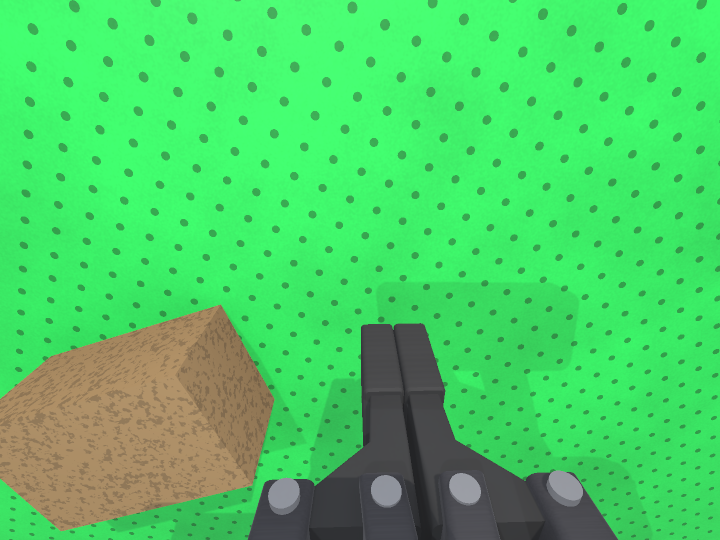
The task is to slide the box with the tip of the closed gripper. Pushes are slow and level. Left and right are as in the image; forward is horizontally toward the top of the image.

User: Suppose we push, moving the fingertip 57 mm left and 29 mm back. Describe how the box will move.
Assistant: It slides, and turns clockwise by about 20° (seen from above).

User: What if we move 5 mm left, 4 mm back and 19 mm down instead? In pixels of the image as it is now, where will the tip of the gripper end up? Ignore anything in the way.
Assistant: [369, 329]

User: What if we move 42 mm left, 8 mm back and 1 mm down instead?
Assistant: [245, 380]
